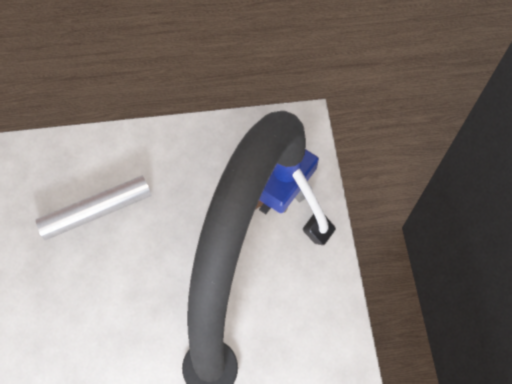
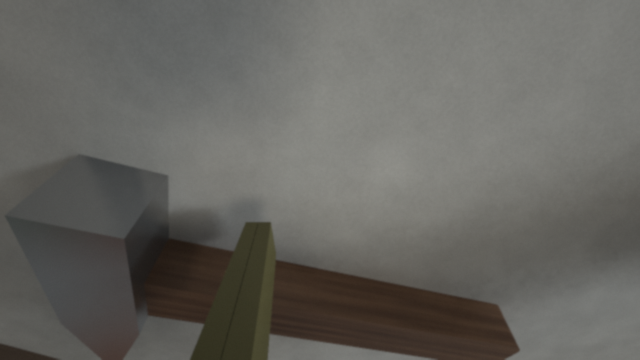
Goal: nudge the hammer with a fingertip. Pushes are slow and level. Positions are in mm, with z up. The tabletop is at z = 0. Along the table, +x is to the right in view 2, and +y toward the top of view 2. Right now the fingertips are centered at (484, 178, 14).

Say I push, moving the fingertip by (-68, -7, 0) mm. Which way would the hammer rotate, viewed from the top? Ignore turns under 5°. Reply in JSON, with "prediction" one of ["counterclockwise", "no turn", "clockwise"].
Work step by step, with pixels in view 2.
The push goes from (262, 234) to (74, 245).
In view 2, it goes mostly left.
The center of mass is at (141, 276).
The push's line passes above the center of mass.
Pushing left, above the center of mass, turns it counterclockwise.
Answer: {"prediction": "counterclockwise"}

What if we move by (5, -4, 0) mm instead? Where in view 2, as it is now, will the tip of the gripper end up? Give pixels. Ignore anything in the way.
(278, 242)
